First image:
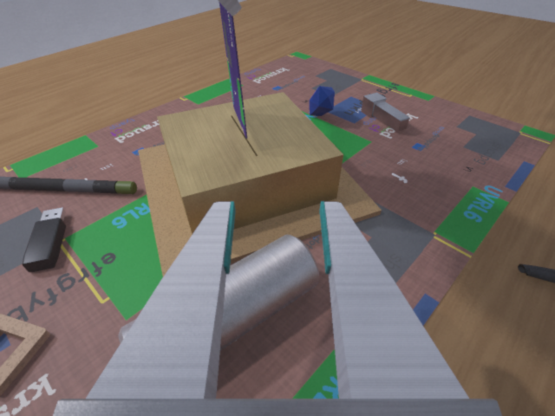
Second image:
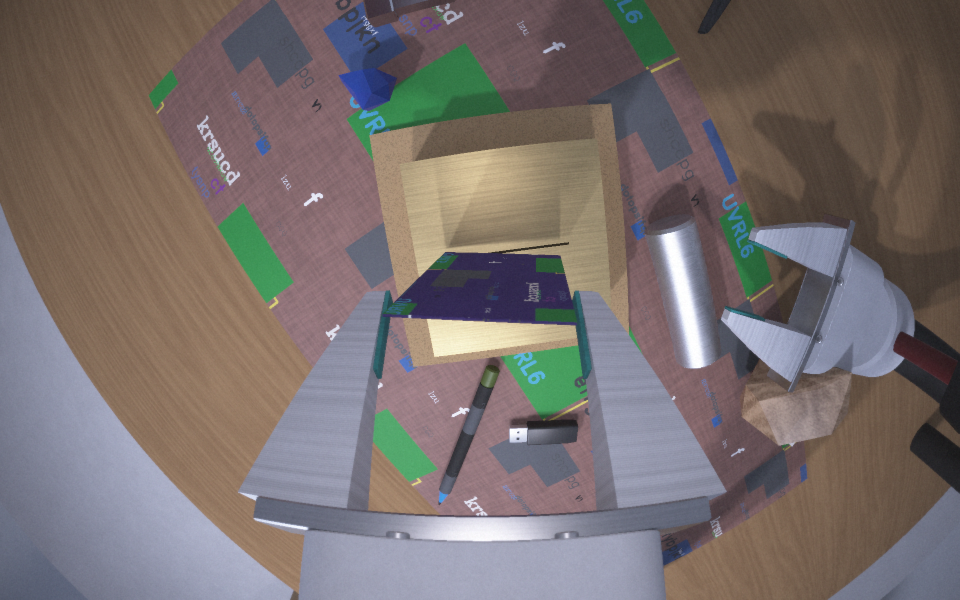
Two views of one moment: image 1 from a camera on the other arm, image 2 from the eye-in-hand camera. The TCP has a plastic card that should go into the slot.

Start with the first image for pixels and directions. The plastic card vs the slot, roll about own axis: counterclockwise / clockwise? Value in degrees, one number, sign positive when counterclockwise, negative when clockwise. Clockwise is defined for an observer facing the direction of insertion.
-8

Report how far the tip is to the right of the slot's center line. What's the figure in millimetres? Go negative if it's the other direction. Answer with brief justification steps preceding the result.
Tip at (240, 121), slot at (243, 134)
Gap along the axis ≈ 6.1 mm
Pushed straight in, it lands at (240, 130)
Its miss has a component of 2.0 px left
Scale that way ≈ 1.5 px/mm
Offset = 2.0 / 1.5 = 1.3 mm
So: -1.3

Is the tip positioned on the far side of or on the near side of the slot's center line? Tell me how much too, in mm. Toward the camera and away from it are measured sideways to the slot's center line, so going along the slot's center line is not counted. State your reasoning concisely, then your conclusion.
Tip at (240, 121), slot at (243, 134)
Gap along the axis ≈ 6.1 mm
Pushed straight in, it lands at (240, 130)
Its miss has a component of 4.4 px to the far side
Scale that way ≈ 0.79 px/mm
Offset = 4.4 / 0.79 = 5.6 mm
So: far side, 5.6 mm

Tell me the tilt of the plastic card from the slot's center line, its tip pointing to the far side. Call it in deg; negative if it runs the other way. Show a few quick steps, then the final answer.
Tip at (240, 121)
50 mm back along its center line: (229, 39)
If it were straight, that would be at (232, 41)
The difference has a component of 3.6 px to the far side
At about 0.58 px/mm, that's 3.6 / 0.58 = 6.2 mm
Its back end leans asin(6.2 / 50) = 7° that way, so its tip points to the near side
So: -7

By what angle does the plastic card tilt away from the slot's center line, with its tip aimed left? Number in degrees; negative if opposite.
-2

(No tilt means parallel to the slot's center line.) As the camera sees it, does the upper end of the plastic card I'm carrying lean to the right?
No

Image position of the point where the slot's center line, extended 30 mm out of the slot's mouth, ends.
(239, 90)

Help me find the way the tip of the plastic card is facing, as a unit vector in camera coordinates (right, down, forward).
[0.06, 0.80, 0.60]

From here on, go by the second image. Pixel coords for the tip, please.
(502, 254)

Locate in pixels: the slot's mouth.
(513, 250)

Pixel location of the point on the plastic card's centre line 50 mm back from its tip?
(490, 283)

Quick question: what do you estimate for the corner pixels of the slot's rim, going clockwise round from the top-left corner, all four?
(459, 256), (566, 242), (566, 244), (459, 259)

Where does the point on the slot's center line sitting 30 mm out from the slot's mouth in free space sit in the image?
(518, 264)

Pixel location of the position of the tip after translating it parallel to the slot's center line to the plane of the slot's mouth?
(501, 251)

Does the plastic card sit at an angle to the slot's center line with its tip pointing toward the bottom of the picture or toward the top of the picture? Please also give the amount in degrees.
up, 1°

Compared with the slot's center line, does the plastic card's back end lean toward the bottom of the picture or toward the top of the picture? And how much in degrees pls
down, 1°

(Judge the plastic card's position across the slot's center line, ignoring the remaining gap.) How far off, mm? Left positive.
5.7 mm

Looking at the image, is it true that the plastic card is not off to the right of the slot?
Yes
